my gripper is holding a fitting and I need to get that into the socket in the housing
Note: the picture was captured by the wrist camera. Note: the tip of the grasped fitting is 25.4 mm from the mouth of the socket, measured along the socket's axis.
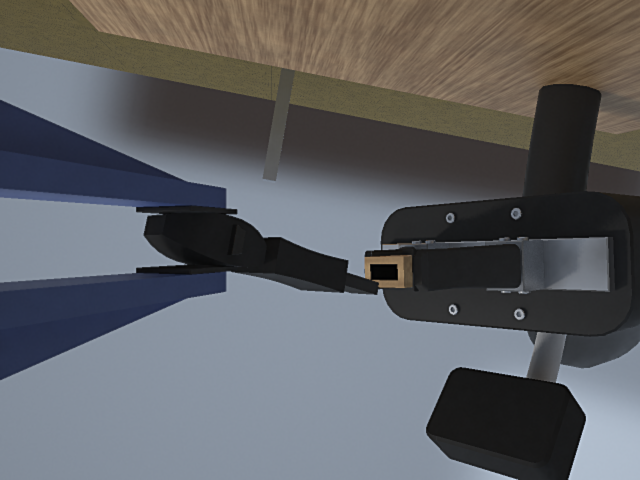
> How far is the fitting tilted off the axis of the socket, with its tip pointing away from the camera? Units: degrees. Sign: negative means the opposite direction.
1.9
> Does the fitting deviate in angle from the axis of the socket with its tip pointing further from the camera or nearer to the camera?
further
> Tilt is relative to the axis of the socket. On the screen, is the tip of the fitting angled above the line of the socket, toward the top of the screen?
No
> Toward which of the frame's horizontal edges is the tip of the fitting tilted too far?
Toward the bottom edge
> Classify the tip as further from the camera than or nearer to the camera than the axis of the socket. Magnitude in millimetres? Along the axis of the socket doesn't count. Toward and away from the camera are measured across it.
11.0 mm nearer
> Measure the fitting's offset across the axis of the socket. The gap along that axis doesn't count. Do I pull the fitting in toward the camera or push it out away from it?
Push it out away from the camera, 11.0 mm.
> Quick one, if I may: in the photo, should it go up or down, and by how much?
Up, 5.0 mm
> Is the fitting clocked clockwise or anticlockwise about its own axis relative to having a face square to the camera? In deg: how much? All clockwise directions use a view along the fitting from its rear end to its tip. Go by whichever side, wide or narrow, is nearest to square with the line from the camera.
10.8° anticlockwise
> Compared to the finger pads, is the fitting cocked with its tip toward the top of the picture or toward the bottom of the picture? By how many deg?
13.9° down
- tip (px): (365, 288)
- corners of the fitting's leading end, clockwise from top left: (354, 281), (379, 283), (377, 294), (353, 293)
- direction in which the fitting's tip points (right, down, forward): [0.66, 0.24, 0.71]
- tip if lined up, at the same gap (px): (339, 275)
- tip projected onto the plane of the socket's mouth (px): (409, 283)
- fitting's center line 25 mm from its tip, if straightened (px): (313, 294)
